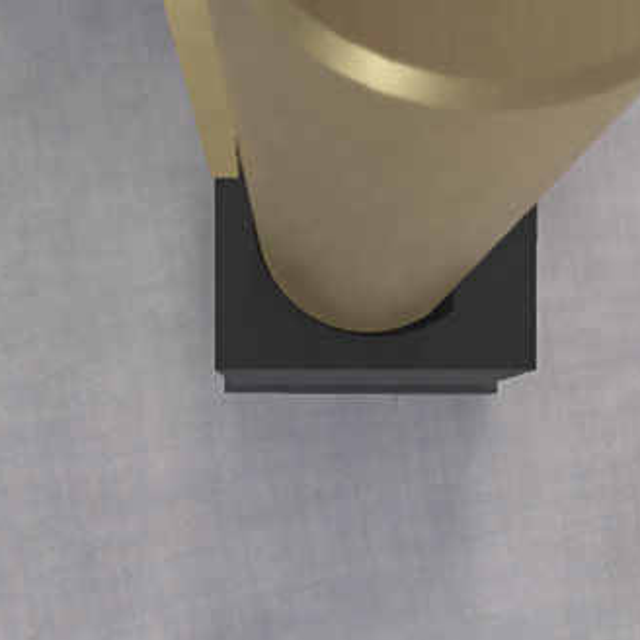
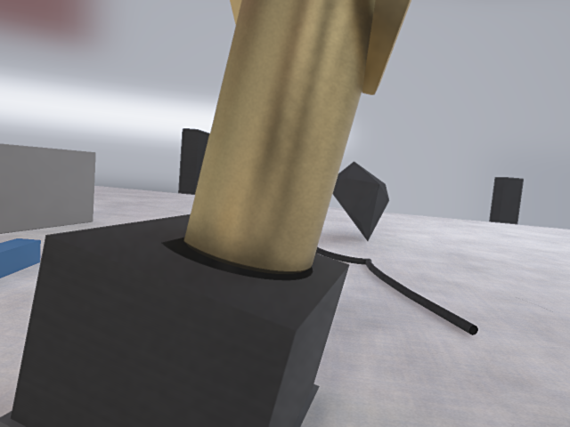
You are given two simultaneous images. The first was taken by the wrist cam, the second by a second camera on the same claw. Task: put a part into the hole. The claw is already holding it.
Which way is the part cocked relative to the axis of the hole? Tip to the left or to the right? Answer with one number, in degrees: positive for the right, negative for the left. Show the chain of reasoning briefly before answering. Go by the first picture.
Tip at (367, 223)
50 mm back along its center line: (396, 122)
If it were straight, that would be at (396, 123)
The difference has a component of 0.0 px to the right
At about 8.92 px/mm, that's 0.0 / 8.92 = 0.0 mm
Its tail end leans asin(0.0 / 50) = 0° that way
=> 0
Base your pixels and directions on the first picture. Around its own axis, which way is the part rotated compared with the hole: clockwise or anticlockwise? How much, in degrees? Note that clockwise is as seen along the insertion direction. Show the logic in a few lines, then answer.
Across its tip, its midline runs from (288, 223) to (445, 223)
Matched to the hole, that would run from (288, 223) to (445, 223)
So it's rolled about 0°
=> 0 degrees
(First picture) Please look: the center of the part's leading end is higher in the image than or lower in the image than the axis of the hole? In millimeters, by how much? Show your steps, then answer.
Tip at (367, 223), hole at (376, 212)
Gap along the axis ≈ 0.2 mm
Pushed straight in, it lands at (367, 223)
Its miss has a component of 11.2 px toward the bottom of the picture
Scale that way ≈ 6.16 px/mm
Offset = 11.2 / 6.16 = 1.8 mm
=> lower, 1.8 mm
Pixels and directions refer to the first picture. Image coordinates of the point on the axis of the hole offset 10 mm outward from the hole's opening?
(381, 196)
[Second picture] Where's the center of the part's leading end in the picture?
(244, 249)
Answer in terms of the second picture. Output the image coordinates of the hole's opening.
(236, 249)
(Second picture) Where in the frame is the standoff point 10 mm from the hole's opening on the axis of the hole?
(246, 212)
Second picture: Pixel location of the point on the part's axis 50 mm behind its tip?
(295, 57)
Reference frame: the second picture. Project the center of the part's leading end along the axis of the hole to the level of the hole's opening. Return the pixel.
(244, 250)
